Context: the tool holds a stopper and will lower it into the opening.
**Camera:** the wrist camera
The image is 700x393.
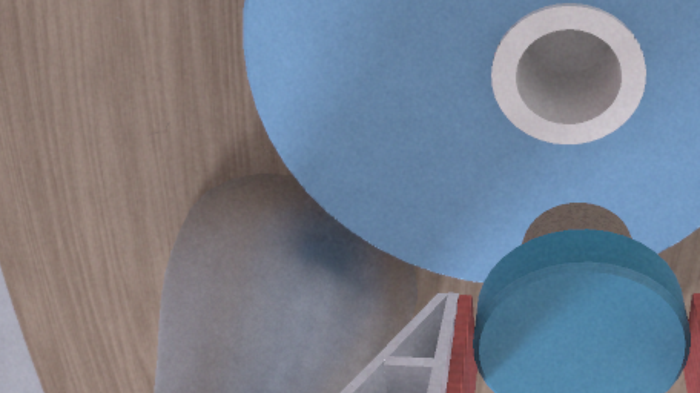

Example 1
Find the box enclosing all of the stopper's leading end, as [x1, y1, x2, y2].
[522, 202, 632, 293]
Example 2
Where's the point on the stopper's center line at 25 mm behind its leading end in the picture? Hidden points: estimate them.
x=581, y=341
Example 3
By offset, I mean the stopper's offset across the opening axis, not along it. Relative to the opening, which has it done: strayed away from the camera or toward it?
away
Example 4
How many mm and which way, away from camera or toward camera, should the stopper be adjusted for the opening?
7.6 mm toward the camera.
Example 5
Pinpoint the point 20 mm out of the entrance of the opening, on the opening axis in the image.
x=570, y=122
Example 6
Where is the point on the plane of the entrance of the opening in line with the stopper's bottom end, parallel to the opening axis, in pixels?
x=571, y=107
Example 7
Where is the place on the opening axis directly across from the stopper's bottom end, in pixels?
x=574, y=215
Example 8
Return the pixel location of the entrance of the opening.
x=568, y=78
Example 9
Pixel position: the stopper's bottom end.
x=577, y=249
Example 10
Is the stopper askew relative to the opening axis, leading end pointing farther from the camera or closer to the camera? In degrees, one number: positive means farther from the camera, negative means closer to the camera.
5
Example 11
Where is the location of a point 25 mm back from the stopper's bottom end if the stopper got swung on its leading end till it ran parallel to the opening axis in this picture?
x=581, y=350
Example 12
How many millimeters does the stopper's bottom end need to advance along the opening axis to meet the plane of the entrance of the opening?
52.0 mm
